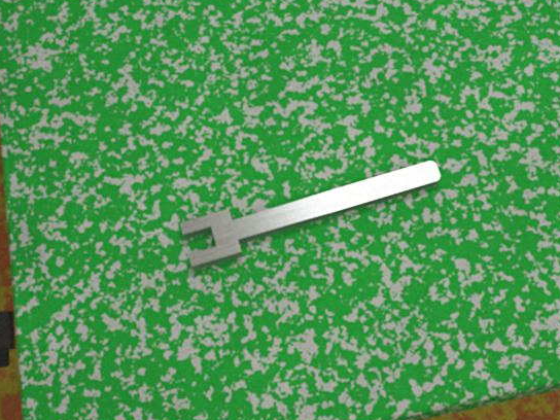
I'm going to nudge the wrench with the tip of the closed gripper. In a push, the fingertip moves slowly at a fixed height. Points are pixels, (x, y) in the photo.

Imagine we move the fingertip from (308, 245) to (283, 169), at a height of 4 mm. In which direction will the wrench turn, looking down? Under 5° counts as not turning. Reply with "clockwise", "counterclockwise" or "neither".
clockwise
